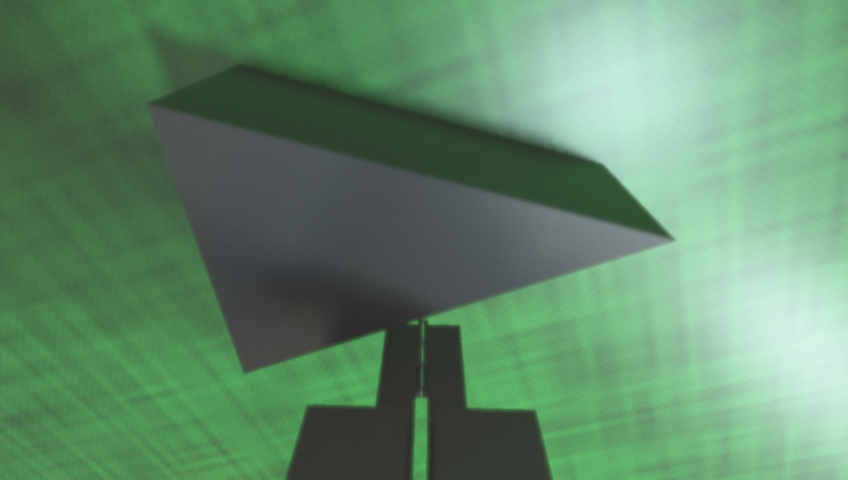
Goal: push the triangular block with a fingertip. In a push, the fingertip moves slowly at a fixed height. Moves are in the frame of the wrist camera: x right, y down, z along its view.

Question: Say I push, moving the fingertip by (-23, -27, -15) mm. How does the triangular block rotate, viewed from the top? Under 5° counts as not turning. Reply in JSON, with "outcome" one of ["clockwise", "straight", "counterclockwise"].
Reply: {"outcome": "clockwise"}

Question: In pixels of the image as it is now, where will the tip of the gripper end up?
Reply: (311, 219)

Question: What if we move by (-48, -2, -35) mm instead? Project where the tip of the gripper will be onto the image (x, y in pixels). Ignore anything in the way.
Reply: (125, 371)
